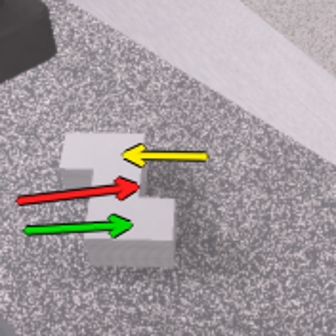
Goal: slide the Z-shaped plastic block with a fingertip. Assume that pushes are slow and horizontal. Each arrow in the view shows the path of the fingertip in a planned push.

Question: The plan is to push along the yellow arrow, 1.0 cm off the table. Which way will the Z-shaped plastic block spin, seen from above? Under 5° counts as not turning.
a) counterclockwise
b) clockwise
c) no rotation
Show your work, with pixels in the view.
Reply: The push goes from (204, 156) to (126, 155).
In the view, it goes mostly left.
The center of mass is at (118, 197).
The push's line passes above the center of mass.
Pushing left, above the center of mass, turns it counterclockwise.
Answer: a
